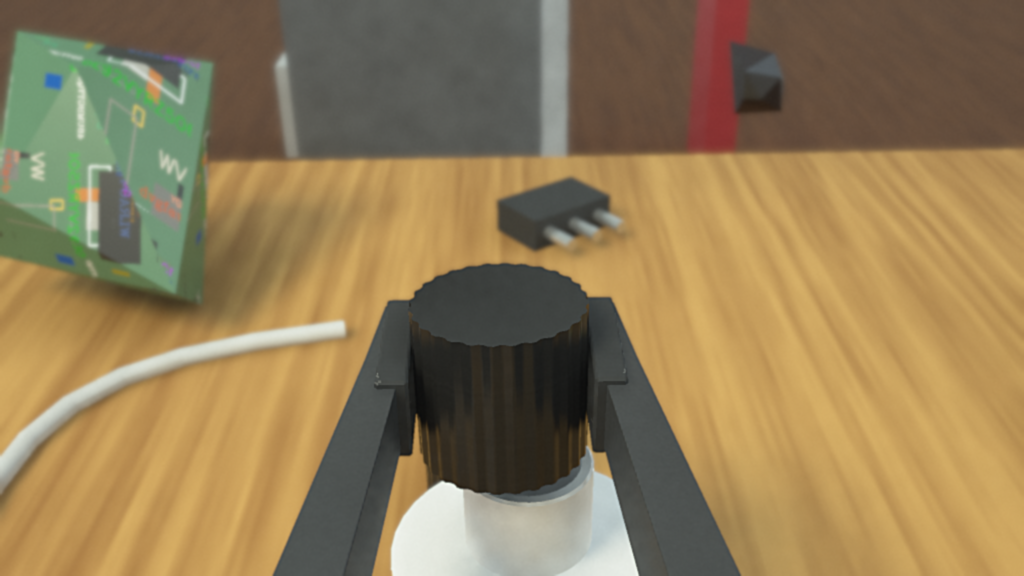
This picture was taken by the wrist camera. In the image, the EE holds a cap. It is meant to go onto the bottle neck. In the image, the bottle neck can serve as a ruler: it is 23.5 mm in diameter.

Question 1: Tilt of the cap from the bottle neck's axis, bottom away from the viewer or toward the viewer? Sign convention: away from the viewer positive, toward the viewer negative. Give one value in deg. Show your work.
If it were straight, the cap would be seen about 52° from end-on
It's seen about 55° from end-on
Its upper end leans 55 - 52 = 3° away from the viewer, so its bottom points toward the viewer
Answer: -3

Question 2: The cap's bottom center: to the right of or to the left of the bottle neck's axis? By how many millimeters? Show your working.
Bottom at x=503, y=442, bottle neck at x=527, y=460
Gap along the axis ≈ 4.4 mm
Pushed straight on, it lands at x=504, y=461
Its miss has a component of 23.7 px to the left
Scale that way ≈ 5.65 px/mm
Offset = 23.7 / 5.65 = 4.2 mm
Answer: left, 4.2 mm
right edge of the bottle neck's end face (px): x=591, y=459
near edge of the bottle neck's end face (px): x=529, y=502
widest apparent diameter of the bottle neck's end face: 127 px
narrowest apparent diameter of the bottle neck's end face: 80 px
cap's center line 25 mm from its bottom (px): x=499, y=316
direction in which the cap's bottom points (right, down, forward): [0.02, 0.89, 0.46]
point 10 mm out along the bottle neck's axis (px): x=527, y=414
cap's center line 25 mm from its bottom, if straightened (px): x=500, y=319
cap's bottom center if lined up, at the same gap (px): x=527, y=440
